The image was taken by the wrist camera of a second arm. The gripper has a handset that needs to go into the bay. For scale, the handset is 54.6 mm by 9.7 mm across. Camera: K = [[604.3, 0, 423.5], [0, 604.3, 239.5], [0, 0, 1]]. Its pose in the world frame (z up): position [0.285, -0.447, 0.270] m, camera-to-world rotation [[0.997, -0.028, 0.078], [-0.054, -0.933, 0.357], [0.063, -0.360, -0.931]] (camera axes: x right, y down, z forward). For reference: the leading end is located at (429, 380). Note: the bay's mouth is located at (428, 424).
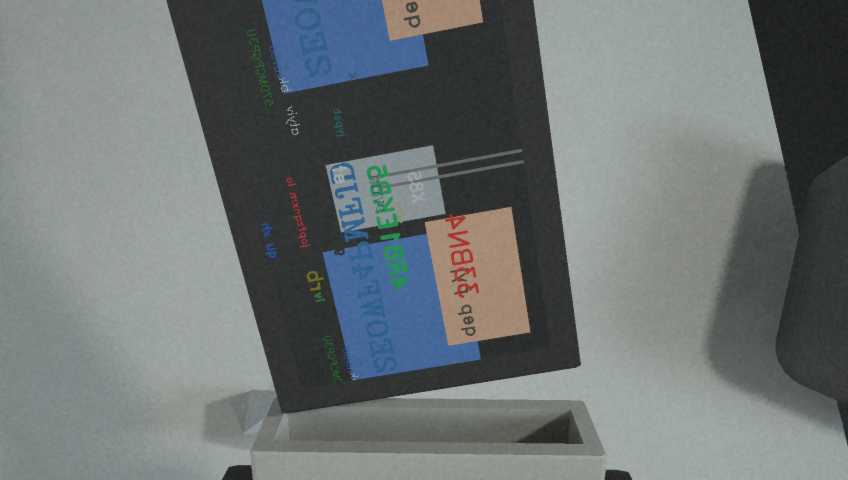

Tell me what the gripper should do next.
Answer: Swing the handset's rear end 11° right and 3° closer to the camera, pivoting on its leading end. Shift the handset 3.1 mm closer to the camera. Then slide it straight in.

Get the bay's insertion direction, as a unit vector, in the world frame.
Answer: [-0.01, -0.77, -0.64]

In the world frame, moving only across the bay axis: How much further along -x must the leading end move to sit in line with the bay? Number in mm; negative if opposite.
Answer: 0.5

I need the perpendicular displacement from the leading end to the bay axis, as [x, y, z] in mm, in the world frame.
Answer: [-0.5, -2.0, 2.4]

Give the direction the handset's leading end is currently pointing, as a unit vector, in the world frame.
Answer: [0.18, -0.80, -0.57]

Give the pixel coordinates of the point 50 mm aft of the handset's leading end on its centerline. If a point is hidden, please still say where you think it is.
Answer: (375, 112)

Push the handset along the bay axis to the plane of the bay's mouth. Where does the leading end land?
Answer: (429, 414)

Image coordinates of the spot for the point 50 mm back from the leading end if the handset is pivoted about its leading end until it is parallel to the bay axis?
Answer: (432, 109)
